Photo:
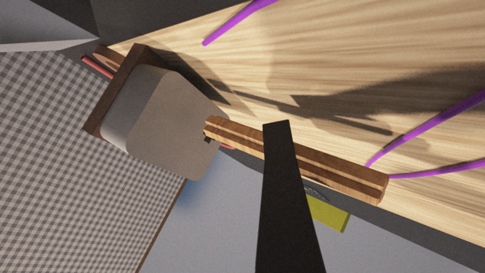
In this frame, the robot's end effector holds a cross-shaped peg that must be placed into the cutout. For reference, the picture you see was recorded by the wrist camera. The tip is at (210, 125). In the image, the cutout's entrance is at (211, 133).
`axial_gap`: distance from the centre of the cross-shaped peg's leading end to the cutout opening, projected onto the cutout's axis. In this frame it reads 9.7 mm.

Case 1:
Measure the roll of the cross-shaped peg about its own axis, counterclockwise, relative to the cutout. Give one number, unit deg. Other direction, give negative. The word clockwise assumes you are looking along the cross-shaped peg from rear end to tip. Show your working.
Across its tip, its midline runs from (204, 131) to (216, 119)
Matched to the cutout, that would run from (206, 133) to (215, 117)
So it's rolled about 23° clockwise
Answer: -23
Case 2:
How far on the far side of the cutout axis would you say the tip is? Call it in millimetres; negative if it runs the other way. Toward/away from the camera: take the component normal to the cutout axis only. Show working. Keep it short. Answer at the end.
Tip at (210, 125), cutout at (211, 133)
Gap along the axis ≈ 9.7 mm
Pushed straight in, it lands at (198, 120)
Its miss has a component of 16.3 px towards the camera
Scale that way ≈ 1.18 px/mm
Offset = 16.3 / 1.18 = 13.8 mm
Answer: -13.8
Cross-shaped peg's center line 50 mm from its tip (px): (289, 154)
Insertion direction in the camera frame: [-0.76, -0.29, 0.58]
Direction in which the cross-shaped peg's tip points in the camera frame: [-0.76, -0.29, 0.58]
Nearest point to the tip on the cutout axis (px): (222, 137)
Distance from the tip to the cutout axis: 14.5 mm
